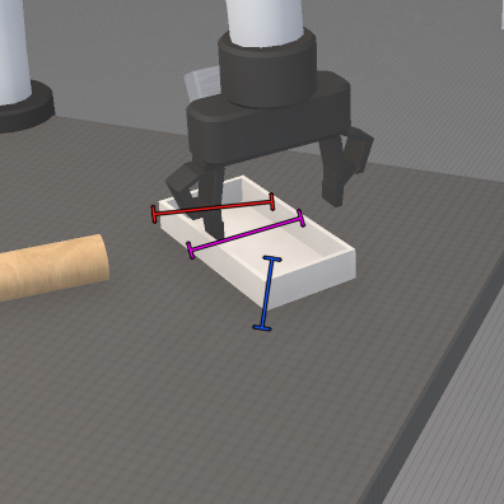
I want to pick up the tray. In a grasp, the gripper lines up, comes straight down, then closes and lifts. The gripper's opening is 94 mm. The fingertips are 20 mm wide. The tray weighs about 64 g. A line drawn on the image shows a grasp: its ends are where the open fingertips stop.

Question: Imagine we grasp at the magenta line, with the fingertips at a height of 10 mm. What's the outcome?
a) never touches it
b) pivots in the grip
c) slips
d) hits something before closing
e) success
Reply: e
